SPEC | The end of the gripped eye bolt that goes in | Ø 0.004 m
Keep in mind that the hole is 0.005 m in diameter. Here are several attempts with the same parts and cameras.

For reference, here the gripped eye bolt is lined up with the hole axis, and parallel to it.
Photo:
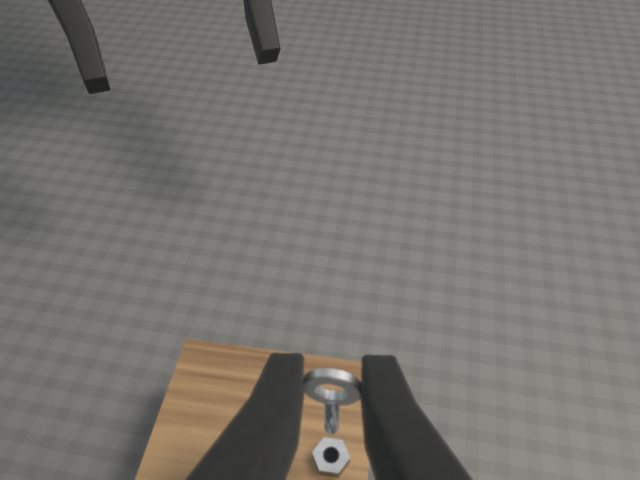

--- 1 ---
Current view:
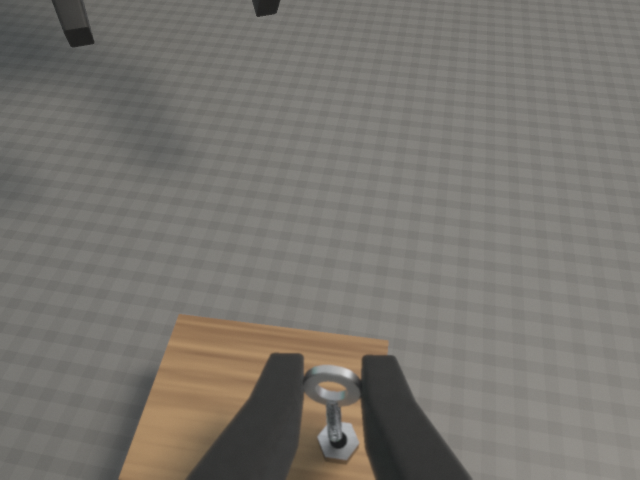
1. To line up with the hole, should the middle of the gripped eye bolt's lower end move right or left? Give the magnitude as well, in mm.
right, 1.0 mm
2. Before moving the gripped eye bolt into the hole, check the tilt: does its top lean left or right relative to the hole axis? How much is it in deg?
left, 2 degrees
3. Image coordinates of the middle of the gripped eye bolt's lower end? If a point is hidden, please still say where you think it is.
(334, 434)
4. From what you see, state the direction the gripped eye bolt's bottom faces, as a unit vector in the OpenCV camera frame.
[0.04, 0.74, 0.67]

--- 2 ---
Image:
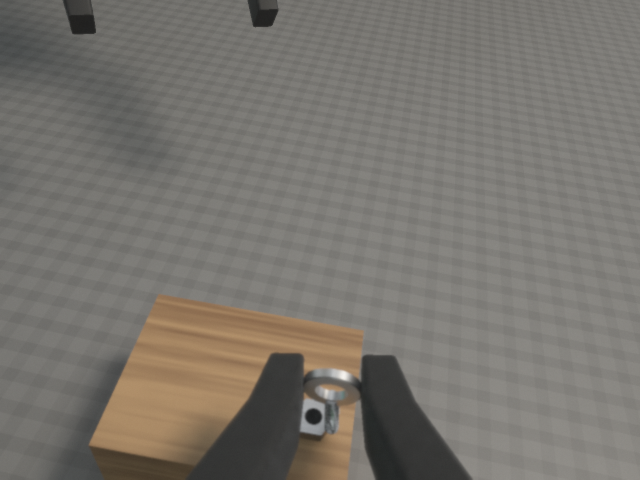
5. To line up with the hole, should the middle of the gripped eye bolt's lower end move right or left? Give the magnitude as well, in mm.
left, 5.5 mm
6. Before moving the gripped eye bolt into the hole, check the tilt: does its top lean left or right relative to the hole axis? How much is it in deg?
left, 5 degrees
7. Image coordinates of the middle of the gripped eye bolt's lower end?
(331, 427)
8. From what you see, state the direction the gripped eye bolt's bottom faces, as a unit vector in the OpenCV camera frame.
[0.01, 0.67, 0.74]

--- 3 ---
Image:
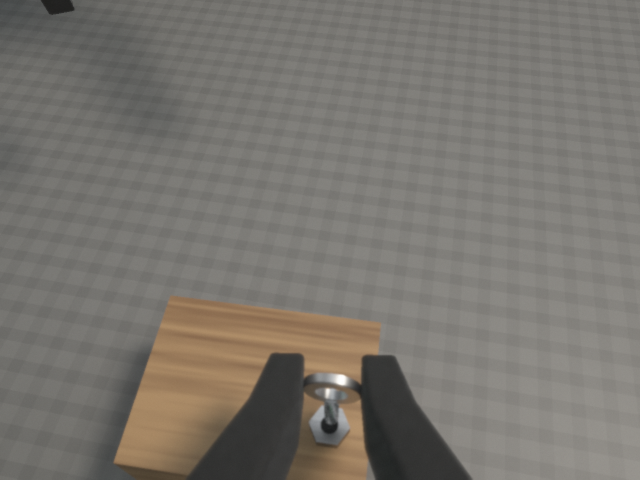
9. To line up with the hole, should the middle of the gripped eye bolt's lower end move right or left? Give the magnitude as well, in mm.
left, 0.5 mm
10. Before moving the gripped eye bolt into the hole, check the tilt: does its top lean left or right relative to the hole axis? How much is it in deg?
0 degrees
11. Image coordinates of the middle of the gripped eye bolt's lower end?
(331, 417)
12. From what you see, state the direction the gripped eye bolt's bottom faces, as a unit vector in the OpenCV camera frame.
[0.01, 0.56, 0.83]

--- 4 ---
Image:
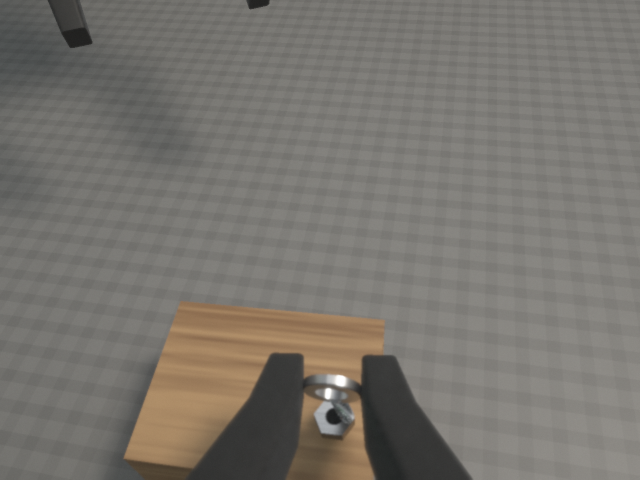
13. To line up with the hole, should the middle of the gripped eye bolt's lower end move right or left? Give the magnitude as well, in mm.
left, 3.7 mm
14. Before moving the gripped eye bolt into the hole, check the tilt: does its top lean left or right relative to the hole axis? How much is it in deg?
left, 8 degrees
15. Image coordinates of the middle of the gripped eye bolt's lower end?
(347, 416)
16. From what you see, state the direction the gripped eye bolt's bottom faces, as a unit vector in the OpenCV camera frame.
[0.20, 0.54, 0.82]

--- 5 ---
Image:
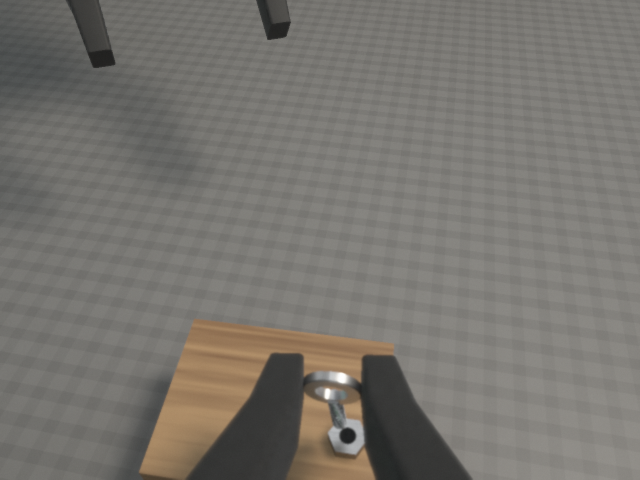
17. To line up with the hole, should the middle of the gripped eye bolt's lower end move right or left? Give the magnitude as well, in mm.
right, 2.4 mm
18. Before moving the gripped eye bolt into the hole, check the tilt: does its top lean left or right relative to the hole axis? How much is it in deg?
left, 5 degrees
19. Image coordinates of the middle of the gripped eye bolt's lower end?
(339, 422)
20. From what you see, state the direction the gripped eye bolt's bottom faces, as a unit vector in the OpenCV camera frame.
[0.11, 0.61, 0.78]
